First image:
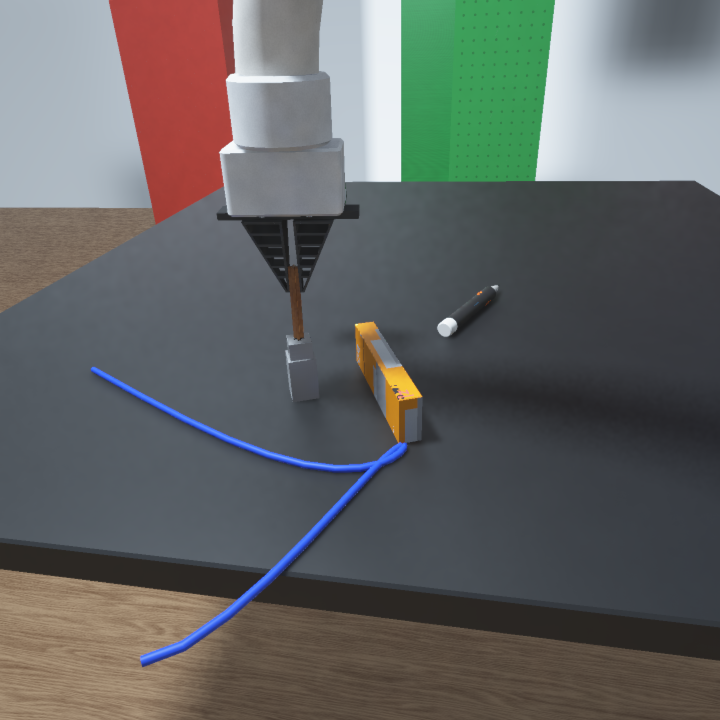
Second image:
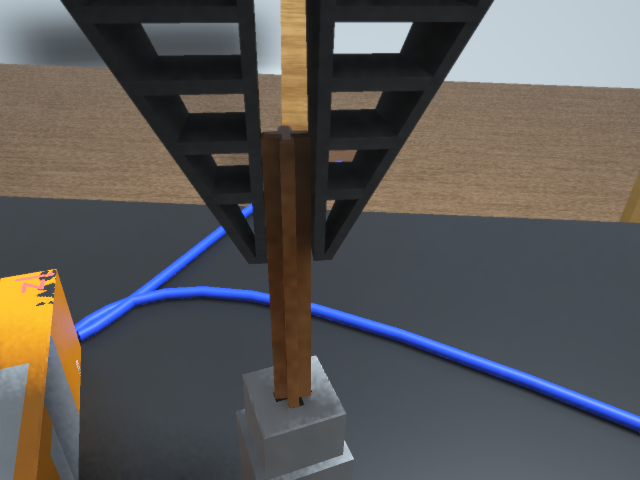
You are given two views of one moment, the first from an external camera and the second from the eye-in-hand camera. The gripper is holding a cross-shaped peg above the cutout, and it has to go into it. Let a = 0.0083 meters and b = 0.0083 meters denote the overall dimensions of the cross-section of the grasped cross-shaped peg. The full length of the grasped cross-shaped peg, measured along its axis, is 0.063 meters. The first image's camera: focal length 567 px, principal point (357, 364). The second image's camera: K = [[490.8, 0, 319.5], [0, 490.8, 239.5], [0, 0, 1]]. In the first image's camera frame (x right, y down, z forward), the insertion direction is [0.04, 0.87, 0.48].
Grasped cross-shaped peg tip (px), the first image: (298, 337)
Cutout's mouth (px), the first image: (298, 338)
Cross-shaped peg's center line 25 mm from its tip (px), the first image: (296, 310)
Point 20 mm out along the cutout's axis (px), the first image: (296, 316)
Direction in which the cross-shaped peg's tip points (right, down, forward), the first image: [0.02, 0.86, 0.51]
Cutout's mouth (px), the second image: (292, 392)
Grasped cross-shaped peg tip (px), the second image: (292, 394)
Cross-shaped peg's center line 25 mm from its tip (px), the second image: (290, 310)
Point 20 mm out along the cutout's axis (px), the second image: (292, 328)
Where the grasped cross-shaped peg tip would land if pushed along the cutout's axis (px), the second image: (292, 395)
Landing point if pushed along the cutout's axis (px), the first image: (299, 337)
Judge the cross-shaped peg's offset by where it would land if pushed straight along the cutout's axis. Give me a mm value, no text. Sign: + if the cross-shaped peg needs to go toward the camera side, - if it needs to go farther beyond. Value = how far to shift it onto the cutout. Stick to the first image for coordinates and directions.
1.0
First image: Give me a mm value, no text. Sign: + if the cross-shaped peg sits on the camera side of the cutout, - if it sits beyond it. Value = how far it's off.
-1.0
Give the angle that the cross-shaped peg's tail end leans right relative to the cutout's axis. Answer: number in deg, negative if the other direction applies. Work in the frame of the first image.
+1
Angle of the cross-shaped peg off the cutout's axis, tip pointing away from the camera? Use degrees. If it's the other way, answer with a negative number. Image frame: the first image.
+2
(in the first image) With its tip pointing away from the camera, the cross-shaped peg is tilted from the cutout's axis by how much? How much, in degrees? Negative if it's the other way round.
+2
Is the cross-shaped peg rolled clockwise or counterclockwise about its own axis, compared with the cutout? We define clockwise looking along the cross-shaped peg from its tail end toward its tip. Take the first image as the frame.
Clockwise
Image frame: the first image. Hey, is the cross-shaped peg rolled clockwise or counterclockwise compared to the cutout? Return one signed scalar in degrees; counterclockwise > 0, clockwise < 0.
-15
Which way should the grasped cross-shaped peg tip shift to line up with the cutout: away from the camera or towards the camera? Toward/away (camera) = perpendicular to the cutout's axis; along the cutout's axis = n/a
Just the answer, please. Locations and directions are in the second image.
Away
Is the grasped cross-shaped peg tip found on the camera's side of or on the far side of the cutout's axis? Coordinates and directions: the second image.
Camera's side
